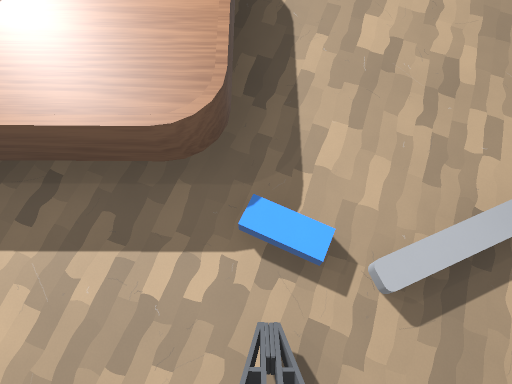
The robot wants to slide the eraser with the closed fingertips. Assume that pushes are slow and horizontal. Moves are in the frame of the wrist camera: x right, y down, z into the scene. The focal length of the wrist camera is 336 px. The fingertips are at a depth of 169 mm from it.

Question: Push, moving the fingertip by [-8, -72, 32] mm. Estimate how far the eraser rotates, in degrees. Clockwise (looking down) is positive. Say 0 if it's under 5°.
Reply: 43
